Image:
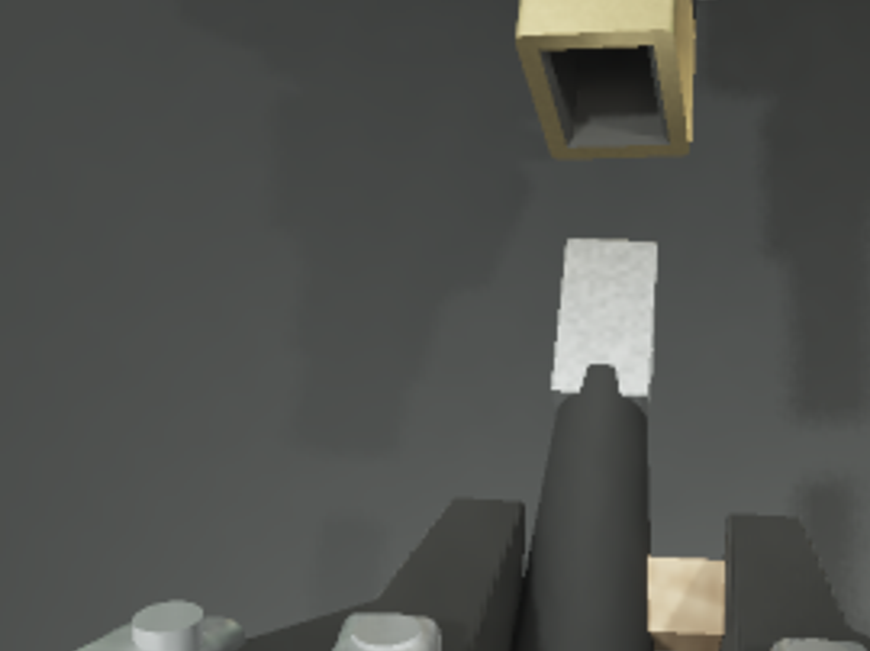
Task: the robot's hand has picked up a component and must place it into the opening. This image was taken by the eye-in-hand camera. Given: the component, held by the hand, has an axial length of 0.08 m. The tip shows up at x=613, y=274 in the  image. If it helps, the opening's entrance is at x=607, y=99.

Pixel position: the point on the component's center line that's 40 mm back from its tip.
x=584, y=635
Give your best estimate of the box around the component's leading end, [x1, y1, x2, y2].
[569, 237, 655, 307]
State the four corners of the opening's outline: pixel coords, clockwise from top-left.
x=547, y=55, x=647, y=50, x=662, y=140, x=572, y=143
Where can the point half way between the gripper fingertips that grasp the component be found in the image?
x=623, y=570
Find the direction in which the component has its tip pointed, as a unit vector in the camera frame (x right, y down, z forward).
[0.06, -0.91, 0.41]
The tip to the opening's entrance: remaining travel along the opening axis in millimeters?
15.2 mm
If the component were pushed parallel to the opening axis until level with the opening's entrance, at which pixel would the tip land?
x=622, y=156
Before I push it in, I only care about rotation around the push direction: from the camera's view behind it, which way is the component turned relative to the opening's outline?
Clockwise
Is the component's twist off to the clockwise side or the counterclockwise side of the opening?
clockwise
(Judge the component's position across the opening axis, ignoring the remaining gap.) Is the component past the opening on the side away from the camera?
Yes
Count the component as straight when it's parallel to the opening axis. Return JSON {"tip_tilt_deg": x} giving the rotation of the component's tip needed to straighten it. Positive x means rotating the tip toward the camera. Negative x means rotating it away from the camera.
{"tip_tilt_deg": 3}
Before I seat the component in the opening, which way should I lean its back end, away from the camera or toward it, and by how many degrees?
Away from the camera, by 3 degrees.
